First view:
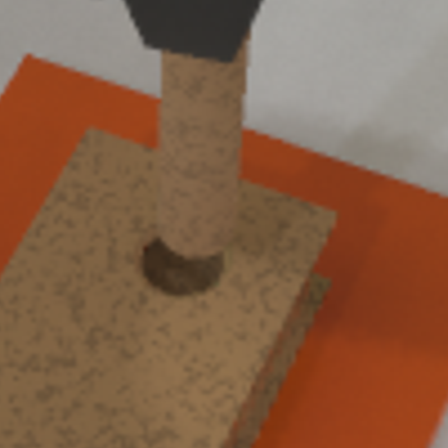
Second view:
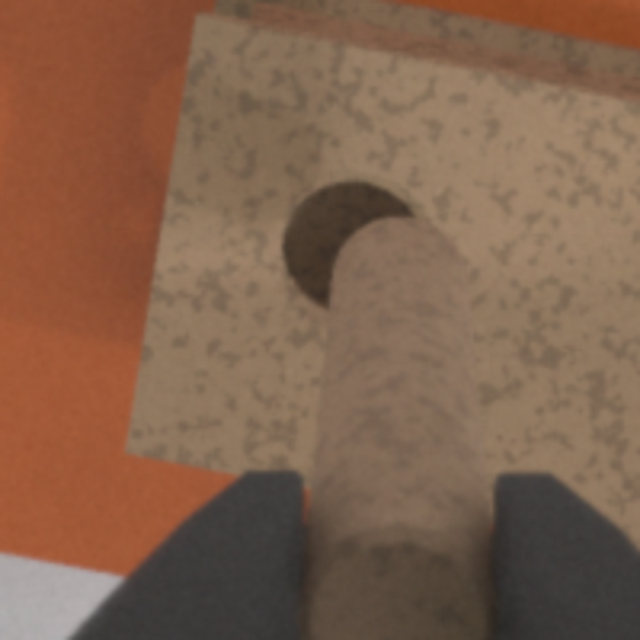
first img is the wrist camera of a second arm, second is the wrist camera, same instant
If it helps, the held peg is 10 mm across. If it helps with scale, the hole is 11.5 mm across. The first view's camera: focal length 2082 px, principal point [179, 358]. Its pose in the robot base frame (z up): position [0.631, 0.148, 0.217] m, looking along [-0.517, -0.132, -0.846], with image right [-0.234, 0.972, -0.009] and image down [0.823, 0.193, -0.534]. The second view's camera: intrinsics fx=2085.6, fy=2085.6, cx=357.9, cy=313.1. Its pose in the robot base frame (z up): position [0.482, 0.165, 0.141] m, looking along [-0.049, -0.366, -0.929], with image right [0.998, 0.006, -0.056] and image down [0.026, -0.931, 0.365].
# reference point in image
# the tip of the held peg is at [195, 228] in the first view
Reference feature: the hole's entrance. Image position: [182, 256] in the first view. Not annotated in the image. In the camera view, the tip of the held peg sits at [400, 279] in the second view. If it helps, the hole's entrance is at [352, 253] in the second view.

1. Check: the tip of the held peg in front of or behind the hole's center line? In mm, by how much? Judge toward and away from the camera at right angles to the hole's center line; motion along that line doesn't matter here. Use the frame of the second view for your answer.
in front, 3 mm

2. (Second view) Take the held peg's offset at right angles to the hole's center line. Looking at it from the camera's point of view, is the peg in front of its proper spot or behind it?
front

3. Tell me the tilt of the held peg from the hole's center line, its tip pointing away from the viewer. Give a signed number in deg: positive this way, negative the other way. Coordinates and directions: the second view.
3

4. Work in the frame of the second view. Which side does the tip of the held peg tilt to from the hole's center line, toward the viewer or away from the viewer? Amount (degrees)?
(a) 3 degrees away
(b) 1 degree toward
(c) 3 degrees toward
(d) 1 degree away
a

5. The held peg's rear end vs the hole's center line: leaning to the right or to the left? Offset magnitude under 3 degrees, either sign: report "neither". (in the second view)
neither

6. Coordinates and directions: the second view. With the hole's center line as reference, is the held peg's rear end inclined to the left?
no

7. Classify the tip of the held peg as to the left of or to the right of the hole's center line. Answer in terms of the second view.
right

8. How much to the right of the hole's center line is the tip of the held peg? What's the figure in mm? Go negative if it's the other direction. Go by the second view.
4
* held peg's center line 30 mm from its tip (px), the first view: [203, 87]
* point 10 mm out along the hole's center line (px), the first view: [182, 213]
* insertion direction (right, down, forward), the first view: [0.01, 0.53, 0.85]
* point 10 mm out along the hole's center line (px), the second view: [344, 297]
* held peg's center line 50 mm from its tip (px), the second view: [398, 585]
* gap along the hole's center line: 13 mm
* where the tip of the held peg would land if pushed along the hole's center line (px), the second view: [406, 221]
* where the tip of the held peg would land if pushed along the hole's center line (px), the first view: [195, 285]

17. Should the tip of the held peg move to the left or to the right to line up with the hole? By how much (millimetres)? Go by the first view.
left, 2 mm
